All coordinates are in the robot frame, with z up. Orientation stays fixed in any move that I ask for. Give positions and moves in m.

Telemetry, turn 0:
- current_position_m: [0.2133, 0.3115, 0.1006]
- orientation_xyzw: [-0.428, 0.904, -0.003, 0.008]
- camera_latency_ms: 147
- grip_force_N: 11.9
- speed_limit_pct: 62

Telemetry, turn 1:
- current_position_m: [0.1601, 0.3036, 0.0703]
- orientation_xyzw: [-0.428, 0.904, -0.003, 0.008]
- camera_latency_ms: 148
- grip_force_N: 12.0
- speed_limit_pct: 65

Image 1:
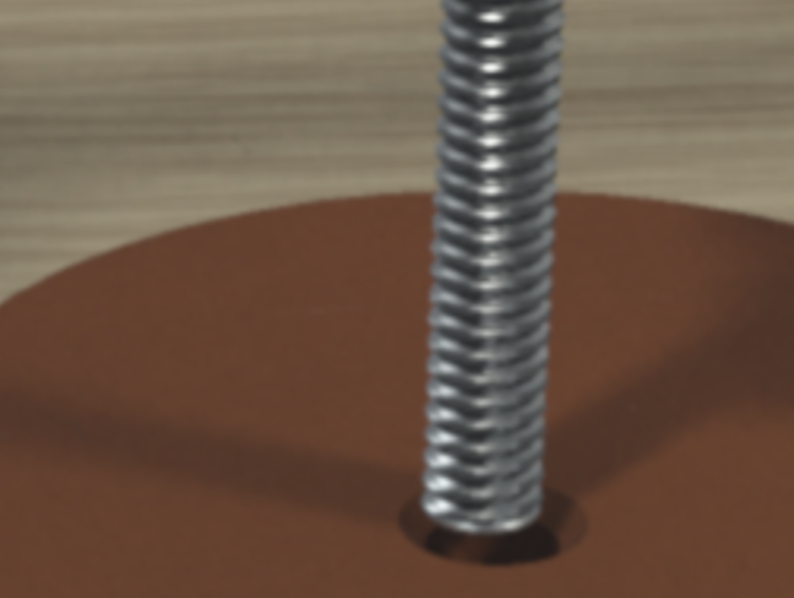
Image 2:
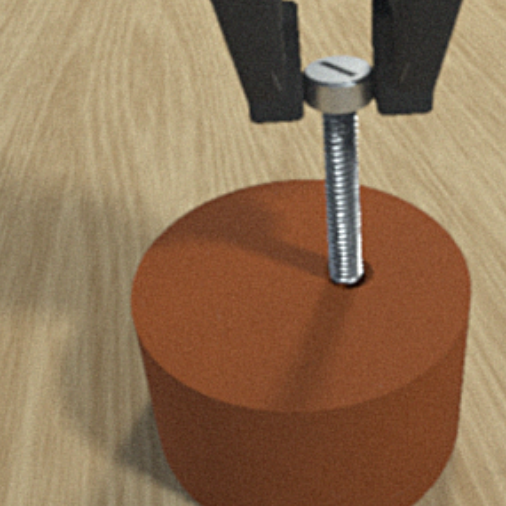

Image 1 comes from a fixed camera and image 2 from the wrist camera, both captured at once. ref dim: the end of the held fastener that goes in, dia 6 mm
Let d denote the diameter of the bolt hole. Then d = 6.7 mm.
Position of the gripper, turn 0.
[0.2133, 0.3115, 0.1006]
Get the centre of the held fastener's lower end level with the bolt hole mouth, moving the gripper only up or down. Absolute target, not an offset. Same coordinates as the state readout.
[0.1601, 0.3036, 0.0701]
